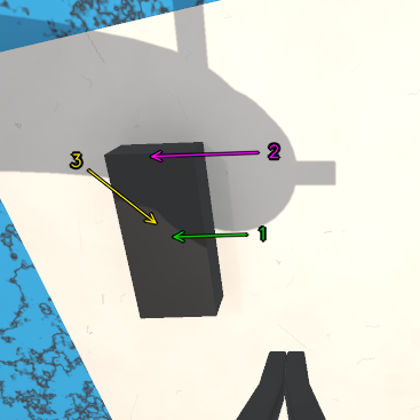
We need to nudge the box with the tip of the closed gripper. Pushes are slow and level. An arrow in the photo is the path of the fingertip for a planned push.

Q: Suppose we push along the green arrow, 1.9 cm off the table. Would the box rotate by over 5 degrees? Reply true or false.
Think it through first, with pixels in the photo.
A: The push goes from (246, 234) to (174, 236).
In the photo, it goes mostly left.
The center of mass is at (170, 233). Projected to the push's height, it's at (167, 237).
The push's line passes through the center of mass.
Pushing left, through the center of mass, slides it with almost no turn.
Answer: false
